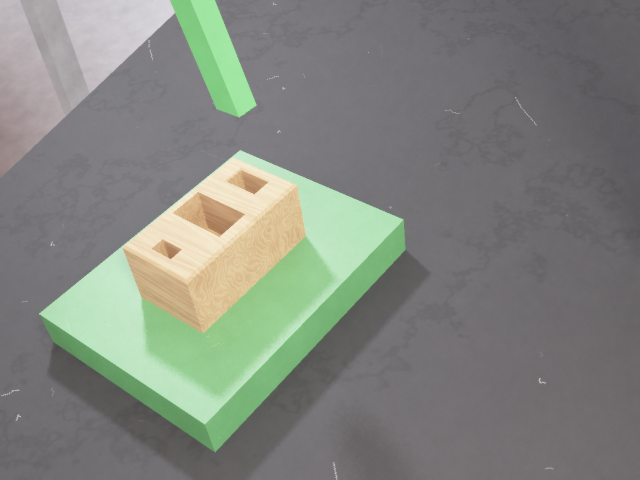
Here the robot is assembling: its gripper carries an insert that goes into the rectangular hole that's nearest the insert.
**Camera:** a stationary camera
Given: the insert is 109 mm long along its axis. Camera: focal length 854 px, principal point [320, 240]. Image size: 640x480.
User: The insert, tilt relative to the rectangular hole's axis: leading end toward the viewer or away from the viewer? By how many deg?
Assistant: 7° toward
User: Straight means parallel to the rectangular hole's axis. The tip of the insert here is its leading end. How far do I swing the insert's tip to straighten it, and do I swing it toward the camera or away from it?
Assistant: 7°, away from the camera
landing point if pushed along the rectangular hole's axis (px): [253, 183]
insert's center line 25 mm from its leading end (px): [222, 73]
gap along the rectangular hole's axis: 61 mm
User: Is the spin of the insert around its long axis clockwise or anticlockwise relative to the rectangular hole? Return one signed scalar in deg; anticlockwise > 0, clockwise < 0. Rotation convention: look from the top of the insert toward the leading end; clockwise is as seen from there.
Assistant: -9
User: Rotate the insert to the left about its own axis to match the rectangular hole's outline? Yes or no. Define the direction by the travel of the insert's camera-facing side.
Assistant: no
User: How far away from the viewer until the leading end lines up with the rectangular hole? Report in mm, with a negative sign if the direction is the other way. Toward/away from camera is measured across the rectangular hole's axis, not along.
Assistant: +4
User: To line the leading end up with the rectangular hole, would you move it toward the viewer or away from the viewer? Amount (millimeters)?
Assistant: 4 mm away
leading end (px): [236, 108]
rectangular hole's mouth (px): [247, 180]
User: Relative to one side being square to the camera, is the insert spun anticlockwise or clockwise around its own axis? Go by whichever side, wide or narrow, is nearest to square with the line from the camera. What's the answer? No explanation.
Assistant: anticlockwise
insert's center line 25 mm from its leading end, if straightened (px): [229, 73]
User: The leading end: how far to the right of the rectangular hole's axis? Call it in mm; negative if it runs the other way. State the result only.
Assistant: +3
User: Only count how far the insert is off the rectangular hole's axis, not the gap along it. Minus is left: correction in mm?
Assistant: -3 mm
